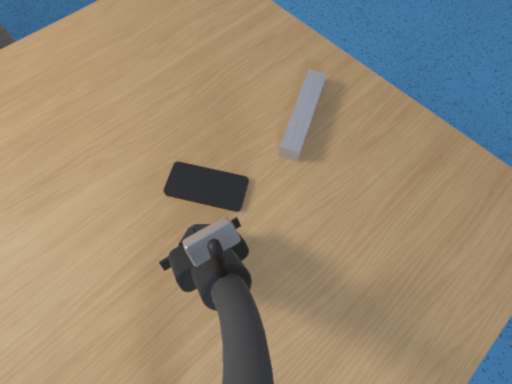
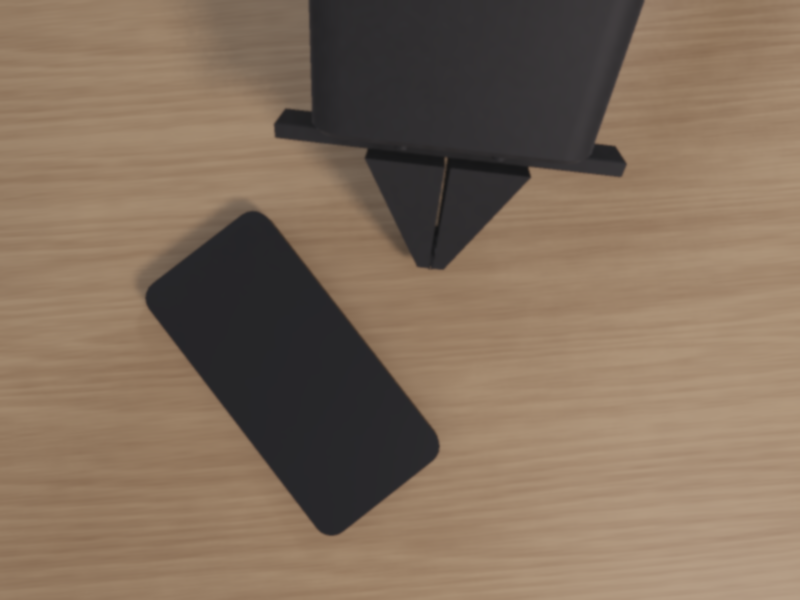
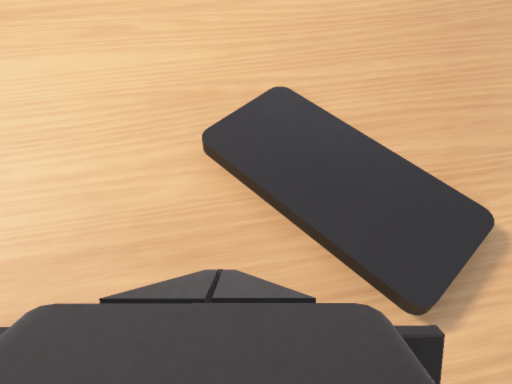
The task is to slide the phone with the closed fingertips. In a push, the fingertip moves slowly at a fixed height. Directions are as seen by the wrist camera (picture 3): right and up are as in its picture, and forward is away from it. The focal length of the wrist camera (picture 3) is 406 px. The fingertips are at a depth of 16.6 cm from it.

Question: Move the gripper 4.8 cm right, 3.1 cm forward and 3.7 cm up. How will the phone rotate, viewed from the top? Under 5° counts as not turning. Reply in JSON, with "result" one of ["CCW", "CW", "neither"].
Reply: {"result": "neither"}

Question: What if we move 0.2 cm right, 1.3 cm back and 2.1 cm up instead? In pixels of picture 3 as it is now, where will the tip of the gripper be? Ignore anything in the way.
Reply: (223, 230)
